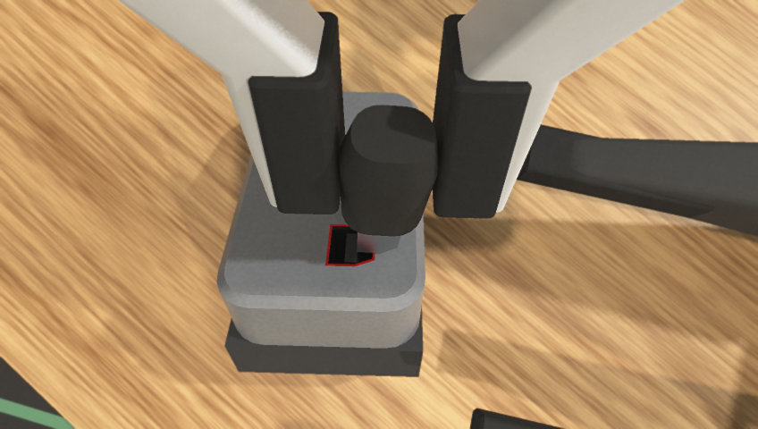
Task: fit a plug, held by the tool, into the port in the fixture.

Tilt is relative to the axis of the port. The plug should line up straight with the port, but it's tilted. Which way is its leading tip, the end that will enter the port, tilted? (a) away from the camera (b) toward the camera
a
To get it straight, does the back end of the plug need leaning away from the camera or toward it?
Away from the camera
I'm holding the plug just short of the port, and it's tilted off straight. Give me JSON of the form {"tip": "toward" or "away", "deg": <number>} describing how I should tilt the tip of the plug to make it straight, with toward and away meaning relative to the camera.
{"tip": "toward", "deg": 18}
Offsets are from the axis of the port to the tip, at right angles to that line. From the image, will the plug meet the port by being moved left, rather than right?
Yes
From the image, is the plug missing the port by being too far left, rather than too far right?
No
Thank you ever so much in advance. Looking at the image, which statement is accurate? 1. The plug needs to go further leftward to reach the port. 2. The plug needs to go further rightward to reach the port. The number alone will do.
1
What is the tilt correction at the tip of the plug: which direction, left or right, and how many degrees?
Right, 2°
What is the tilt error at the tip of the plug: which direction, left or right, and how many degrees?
Left, 2°
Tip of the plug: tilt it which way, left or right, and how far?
2° to the right
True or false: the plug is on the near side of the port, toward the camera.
False
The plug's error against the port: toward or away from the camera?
Away
